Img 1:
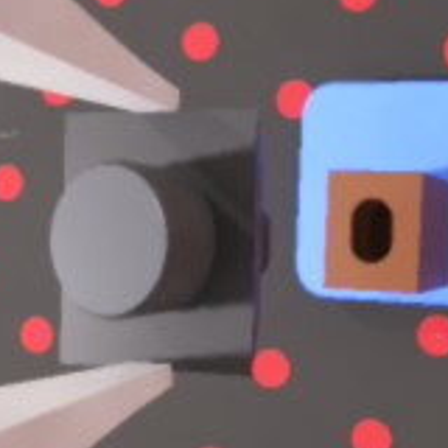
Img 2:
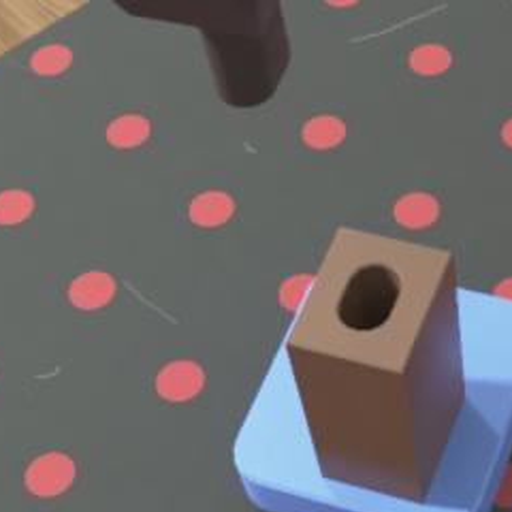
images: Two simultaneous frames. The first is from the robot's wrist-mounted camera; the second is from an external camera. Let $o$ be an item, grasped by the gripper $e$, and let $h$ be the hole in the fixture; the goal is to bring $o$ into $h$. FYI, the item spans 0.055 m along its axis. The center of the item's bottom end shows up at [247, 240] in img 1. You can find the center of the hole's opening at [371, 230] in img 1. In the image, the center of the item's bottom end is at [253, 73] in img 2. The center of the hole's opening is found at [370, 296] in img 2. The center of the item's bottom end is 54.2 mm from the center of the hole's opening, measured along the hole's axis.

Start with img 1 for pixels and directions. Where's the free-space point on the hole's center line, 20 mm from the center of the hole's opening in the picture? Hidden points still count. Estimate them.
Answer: [351, 229]
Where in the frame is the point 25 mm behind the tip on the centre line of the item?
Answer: [194, 240]
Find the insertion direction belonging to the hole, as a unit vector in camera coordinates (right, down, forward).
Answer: [0.33, 0.01, 0.94]
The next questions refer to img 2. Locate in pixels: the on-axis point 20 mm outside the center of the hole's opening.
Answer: [357, 224]
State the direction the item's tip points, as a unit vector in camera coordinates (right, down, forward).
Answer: [0.07, 0.47, 0.88]
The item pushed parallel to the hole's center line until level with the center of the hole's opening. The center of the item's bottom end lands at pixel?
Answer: [307, 295]
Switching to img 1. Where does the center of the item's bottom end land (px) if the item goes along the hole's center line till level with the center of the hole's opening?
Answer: [324, 241]
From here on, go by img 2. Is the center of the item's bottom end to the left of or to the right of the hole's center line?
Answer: left
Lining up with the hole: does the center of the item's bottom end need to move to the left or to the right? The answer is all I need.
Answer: right
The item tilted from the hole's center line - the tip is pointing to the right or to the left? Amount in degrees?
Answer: 1° right
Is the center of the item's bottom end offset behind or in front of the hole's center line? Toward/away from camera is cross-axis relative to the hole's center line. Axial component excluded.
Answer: behind
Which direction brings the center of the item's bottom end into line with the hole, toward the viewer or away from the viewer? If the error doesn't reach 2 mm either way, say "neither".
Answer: toward
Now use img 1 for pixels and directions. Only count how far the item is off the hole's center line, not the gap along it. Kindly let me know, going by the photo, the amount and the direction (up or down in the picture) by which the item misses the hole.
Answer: Down, 2.6 mm
